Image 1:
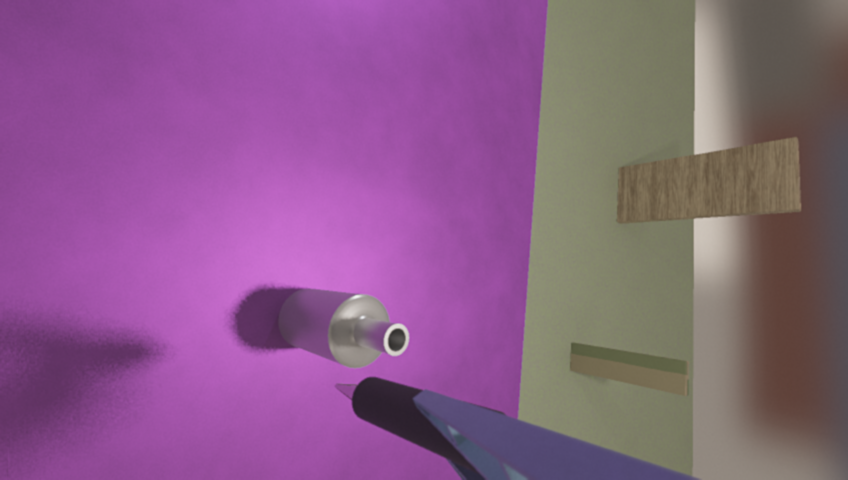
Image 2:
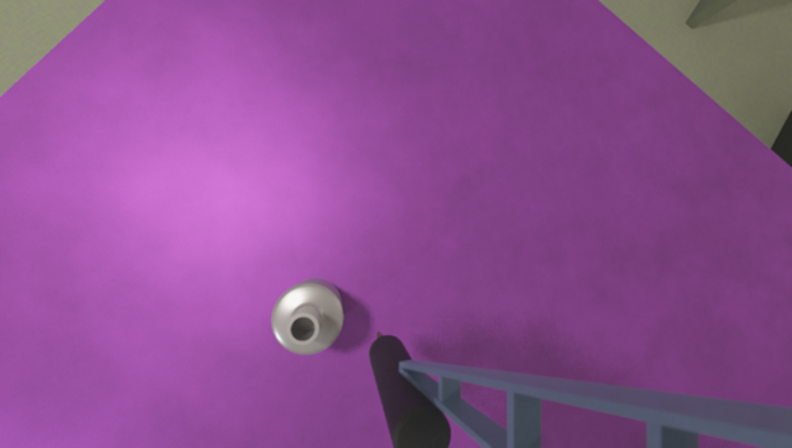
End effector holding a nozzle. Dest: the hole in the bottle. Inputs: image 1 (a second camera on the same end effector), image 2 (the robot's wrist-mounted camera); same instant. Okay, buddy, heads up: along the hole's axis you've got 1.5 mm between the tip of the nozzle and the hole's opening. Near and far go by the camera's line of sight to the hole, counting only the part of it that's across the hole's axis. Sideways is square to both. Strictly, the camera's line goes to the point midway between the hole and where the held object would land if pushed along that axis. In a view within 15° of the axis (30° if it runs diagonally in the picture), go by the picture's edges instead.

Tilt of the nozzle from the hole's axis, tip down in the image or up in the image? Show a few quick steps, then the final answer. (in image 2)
Tip at [378, 333]
50 mm back along its center line: [398, 381]
If it were straight, that would be at [397, 364]
The difference has a component of 16.4 px down in the image
At about 3.29 px/mm, that's 16.4 / 3.29 = 5.0 mm
Its back end leans asin(5.0 / 50) = 6° that way, so its tip points up in the image
Answer: Up

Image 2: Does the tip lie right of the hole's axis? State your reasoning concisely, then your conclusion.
Tip at [378, 333], hole at [302, 328]
Gap along the axis ≈ 1.5 mm
Pushed straight in, it lands at [378, 332]
Its miss has a component of 75.6 px right
Scale that way ≈ 2.26 px/mm
Offset = 75.6 / 2.26 = 33.5 mm
Answer: Yes

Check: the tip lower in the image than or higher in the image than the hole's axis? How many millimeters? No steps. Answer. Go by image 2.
Lower, 2.7 mm

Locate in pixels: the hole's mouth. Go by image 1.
[396, 339]

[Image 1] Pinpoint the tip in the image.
[336, 385]

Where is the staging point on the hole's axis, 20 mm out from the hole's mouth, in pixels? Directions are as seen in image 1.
[427, 347]

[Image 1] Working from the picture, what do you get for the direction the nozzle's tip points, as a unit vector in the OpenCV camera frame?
[-0.63, 0.13, 0.77]

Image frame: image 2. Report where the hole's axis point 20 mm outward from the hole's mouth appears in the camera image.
[298, 338]

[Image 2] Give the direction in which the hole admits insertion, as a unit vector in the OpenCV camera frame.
[-0.16, 0.10, 0.98]

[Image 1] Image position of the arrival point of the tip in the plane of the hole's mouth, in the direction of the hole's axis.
[334, 384]

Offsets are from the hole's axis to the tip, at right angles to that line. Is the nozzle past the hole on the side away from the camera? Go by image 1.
No

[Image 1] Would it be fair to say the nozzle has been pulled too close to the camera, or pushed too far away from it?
pulled

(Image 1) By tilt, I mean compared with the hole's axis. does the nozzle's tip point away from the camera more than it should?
yes
